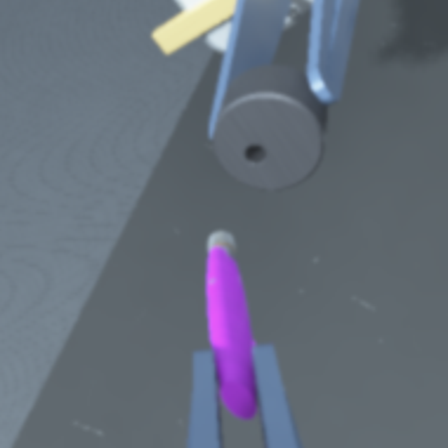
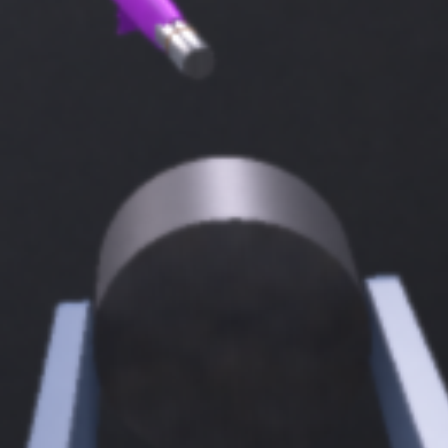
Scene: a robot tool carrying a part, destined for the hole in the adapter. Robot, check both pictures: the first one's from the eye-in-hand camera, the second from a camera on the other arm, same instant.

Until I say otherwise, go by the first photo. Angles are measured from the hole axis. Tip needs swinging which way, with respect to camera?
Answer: Toward the camera.
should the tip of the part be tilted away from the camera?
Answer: no
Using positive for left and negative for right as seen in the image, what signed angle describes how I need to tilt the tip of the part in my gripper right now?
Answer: -7°
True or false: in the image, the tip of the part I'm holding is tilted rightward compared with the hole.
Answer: False
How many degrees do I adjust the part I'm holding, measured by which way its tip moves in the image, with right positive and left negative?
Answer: 7°
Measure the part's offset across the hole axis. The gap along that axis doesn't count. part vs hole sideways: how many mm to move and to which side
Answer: 3 mm, right
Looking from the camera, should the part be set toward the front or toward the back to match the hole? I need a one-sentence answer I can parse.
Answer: It should be set toward the back.
